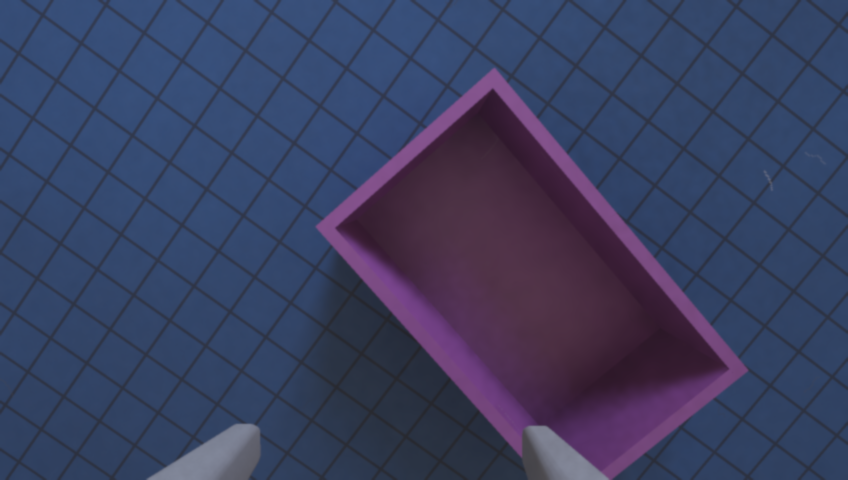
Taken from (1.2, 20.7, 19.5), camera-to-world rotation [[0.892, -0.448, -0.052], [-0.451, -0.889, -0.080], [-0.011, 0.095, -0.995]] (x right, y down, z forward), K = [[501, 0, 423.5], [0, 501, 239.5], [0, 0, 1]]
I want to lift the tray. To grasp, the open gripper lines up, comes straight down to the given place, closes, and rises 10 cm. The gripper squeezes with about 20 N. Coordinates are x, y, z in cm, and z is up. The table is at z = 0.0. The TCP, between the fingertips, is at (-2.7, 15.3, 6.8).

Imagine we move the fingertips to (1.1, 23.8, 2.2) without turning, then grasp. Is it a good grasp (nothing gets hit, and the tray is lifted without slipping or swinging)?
No

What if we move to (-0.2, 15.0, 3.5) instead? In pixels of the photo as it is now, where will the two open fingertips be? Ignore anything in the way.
(363, 368) and (573, 369)

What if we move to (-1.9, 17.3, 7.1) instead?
(242, 365) and (514, 367)

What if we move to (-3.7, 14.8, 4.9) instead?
(257, 437) and (484, 438)
